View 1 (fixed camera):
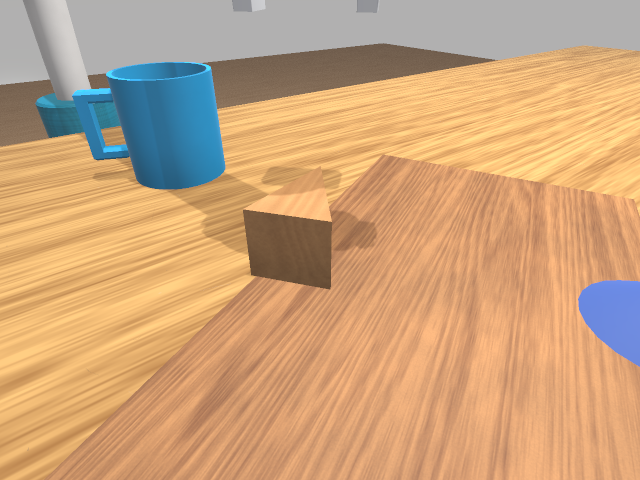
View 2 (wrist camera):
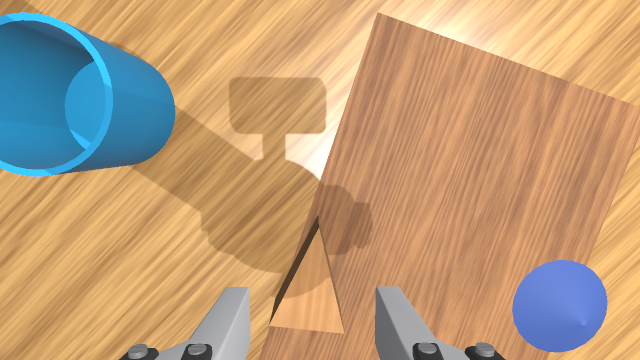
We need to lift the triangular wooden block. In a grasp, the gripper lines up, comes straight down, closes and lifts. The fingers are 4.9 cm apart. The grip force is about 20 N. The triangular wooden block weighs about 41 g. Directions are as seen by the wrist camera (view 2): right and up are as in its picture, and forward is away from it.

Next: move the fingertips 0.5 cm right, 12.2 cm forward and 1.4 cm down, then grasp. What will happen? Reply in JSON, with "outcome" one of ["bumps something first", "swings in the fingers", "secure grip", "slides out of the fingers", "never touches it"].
{"outcome": "bumps something first"}
